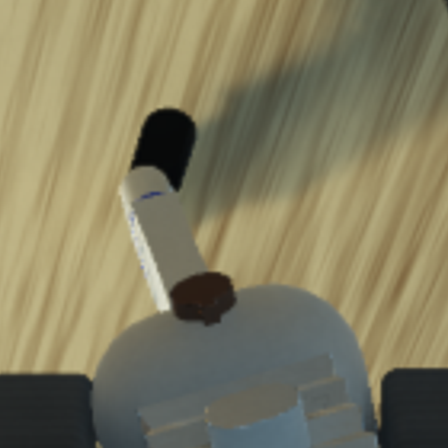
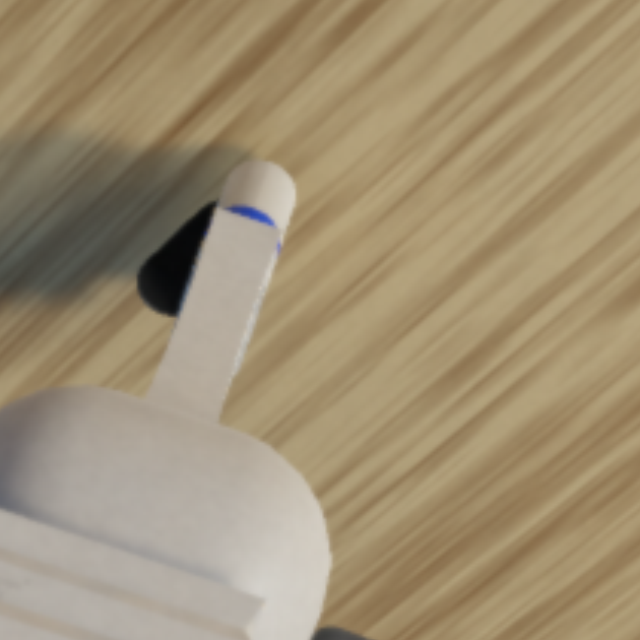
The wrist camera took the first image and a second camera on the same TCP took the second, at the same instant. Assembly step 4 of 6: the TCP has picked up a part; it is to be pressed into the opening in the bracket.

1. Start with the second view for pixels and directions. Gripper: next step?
Tilt the part's rear end 12.5 deg to the right, pivoting on its tip. Turn it 28.4 deg clockwise, as seen from its rear end. Move the part 4.3 mm to the left and 4.1 mm further from the camera. Then slide it straight in.
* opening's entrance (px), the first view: (162, 156)
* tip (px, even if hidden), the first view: (150, 211)
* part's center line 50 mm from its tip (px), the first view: (236, 426)
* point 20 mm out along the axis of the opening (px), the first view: (157, 244)
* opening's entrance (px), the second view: (200, 258)
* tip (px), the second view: (250, 222)
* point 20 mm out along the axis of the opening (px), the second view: (210, 384)
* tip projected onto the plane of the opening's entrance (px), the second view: (249, 208)
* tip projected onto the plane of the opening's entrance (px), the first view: (151, 200)
